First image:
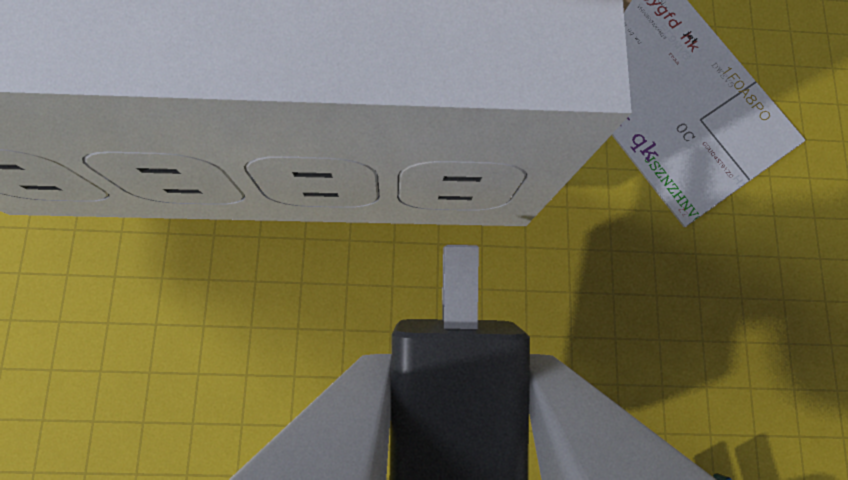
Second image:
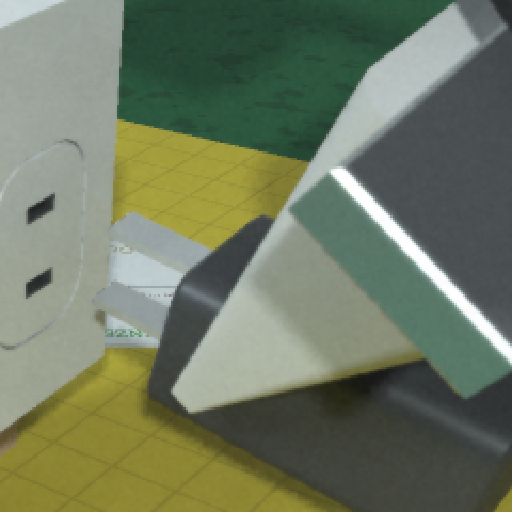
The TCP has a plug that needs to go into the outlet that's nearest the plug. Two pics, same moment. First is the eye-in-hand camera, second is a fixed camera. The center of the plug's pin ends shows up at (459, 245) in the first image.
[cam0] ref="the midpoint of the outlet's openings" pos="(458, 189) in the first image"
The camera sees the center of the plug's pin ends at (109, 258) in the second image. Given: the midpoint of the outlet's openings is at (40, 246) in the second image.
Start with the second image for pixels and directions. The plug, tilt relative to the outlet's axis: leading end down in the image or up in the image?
up

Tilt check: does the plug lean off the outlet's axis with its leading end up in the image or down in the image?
up

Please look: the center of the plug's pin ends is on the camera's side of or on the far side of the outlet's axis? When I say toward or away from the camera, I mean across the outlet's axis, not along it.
camera's side

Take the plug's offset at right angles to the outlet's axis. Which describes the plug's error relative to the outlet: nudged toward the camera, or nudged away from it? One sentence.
It's nudged toward the camera.

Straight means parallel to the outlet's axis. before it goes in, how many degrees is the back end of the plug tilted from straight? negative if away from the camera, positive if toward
-6°

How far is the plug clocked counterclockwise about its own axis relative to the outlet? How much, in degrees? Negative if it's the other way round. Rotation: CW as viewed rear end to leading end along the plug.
3

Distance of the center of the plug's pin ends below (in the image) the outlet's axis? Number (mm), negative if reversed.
-1

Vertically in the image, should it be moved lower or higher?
Lower
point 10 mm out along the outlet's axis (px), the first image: (458, 235)
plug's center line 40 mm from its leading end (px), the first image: (456, 443)
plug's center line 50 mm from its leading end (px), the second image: (423, 416)
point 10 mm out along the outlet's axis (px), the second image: (94, 262)
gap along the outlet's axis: 12 mm
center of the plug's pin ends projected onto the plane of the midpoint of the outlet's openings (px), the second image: (40, 238)
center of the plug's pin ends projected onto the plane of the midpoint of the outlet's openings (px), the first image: (459, 186)
